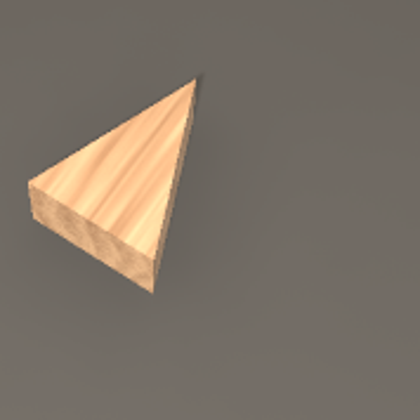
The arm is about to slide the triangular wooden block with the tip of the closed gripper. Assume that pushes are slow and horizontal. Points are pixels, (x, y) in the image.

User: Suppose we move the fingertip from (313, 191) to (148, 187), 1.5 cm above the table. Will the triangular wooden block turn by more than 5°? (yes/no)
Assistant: no
